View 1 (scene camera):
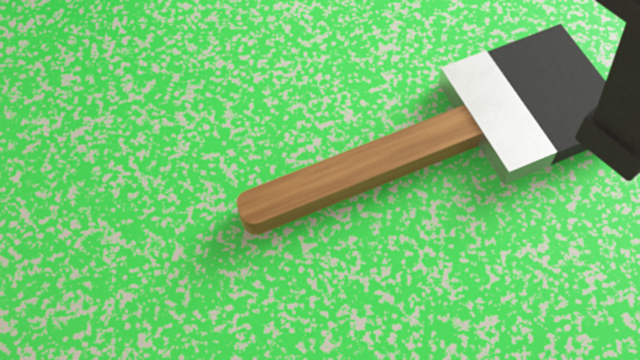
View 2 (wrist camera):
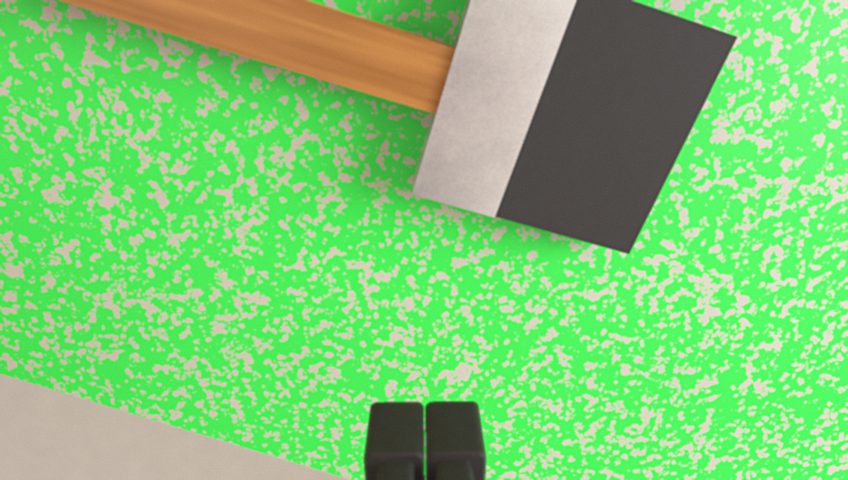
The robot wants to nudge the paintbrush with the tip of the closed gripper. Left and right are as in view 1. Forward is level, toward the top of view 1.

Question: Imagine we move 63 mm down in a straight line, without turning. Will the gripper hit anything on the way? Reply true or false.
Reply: false
